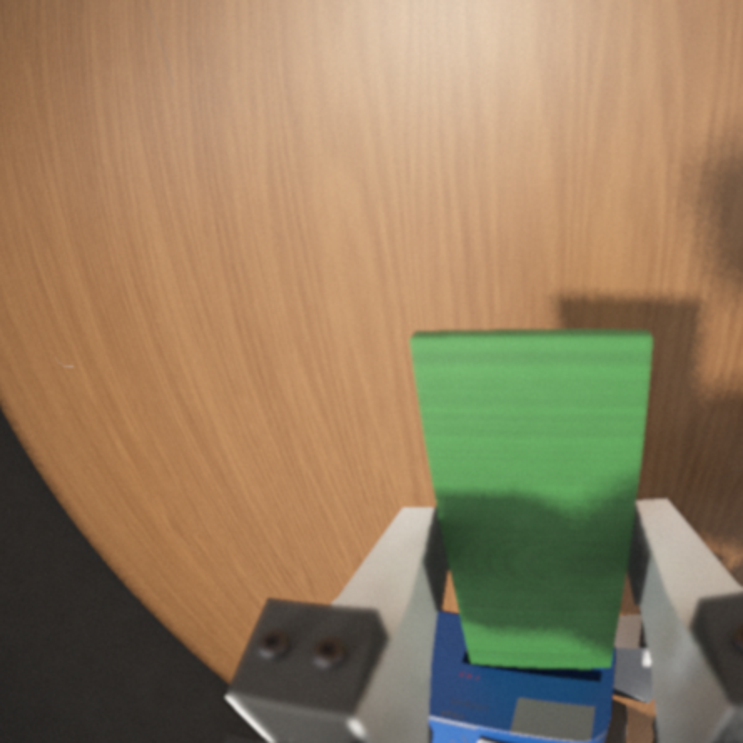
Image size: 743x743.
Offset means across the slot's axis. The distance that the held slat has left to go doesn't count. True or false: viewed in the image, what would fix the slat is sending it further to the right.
False

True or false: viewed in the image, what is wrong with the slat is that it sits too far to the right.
True

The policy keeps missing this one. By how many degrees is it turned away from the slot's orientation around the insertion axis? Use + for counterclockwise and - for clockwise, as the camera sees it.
7°

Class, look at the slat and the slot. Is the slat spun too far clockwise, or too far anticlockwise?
anticlockwise

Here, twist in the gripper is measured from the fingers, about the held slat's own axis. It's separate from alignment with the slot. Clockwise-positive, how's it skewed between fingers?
+5°

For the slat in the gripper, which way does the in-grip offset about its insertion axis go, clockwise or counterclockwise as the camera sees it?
clockwise

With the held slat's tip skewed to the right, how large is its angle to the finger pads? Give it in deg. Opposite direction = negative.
0

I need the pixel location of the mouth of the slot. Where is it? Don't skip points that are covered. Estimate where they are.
(531, 667)

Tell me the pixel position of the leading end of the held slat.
(540, 662)

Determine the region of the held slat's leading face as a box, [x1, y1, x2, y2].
[471, 653, 610, 668]

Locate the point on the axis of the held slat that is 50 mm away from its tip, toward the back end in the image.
(536, 538)

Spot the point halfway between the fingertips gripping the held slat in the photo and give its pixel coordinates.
(535, 530)

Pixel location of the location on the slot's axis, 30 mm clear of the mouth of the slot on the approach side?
(527, 605)

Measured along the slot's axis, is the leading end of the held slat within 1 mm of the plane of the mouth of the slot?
no

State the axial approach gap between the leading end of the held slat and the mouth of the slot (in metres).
0.0028 m

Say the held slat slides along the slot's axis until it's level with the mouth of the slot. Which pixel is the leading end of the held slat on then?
(540, 667)

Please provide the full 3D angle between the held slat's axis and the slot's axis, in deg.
0 degrees
